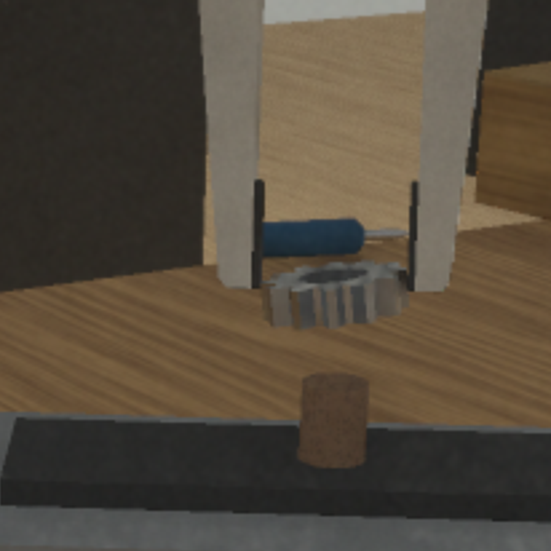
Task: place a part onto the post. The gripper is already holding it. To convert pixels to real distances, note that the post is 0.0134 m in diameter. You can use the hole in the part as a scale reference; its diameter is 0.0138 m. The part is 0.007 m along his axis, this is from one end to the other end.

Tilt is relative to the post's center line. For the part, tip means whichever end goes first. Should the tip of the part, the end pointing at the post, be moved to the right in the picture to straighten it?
No
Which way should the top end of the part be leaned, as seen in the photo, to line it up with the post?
Right
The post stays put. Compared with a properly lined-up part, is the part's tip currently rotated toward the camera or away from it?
The tip is rotated 3° toward the camera.
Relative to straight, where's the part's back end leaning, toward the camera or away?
It's leaning away from the camera.
